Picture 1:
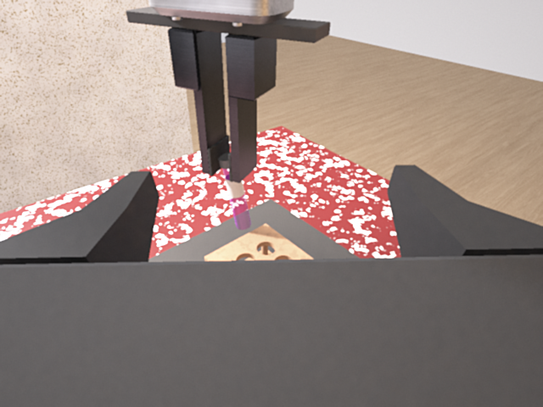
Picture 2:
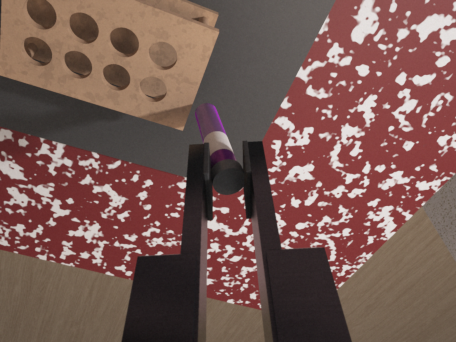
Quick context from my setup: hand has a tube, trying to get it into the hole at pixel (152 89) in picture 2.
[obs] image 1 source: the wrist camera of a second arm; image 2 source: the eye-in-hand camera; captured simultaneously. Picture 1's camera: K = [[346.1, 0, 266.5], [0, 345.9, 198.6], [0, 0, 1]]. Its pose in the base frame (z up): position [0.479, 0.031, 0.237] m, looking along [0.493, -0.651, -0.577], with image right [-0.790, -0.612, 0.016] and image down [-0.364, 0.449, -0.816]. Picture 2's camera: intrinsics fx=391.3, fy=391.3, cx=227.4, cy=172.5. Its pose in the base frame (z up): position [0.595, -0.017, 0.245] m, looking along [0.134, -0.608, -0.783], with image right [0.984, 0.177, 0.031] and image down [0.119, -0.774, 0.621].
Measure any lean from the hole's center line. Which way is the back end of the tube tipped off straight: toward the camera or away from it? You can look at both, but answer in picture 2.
The back end is tipped toward the camera.

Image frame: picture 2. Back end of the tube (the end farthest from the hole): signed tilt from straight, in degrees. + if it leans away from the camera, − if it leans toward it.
-3°

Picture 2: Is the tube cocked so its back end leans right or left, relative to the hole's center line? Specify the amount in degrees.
10 degrees right

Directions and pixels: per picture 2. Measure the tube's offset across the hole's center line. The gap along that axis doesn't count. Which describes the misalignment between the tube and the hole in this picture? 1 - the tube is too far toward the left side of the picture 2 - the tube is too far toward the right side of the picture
2

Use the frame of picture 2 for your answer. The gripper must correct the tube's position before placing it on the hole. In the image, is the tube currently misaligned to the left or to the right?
To the right

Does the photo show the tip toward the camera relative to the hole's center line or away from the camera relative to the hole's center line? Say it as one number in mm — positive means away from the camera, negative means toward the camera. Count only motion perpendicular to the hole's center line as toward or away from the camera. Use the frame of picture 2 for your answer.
7

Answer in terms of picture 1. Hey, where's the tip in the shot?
(243, 225)

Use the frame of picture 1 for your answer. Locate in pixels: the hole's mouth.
(266, 248)

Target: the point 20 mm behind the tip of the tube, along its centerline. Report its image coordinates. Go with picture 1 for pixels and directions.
(238, 202)

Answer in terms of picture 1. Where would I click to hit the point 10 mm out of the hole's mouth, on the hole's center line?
(266, 236)

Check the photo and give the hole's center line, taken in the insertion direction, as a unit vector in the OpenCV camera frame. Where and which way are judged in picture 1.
[-0.02, 0.82, 0.58]

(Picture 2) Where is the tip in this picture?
(205, 112)

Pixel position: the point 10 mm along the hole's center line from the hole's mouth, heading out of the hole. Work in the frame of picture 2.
(150, 99)

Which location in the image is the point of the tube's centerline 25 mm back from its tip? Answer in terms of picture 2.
(215, 140)

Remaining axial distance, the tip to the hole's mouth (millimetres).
1 mm

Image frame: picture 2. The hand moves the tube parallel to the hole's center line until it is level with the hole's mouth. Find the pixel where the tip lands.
(205, 111)

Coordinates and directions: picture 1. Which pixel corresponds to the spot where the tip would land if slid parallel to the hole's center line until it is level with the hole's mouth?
(244, 227)

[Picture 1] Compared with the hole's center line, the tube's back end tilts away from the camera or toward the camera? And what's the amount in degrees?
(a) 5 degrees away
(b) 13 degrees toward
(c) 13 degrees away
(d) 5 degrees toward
a

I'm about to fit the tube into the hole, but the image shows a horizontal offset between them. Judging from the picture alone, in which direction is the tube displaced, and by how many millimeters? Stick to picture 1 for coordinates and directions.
Left, 15 mm.

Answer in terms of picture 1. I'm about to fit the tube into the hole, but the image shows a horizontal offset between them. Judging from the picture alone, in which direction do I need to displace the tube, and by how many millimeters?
Right, 15 mm.
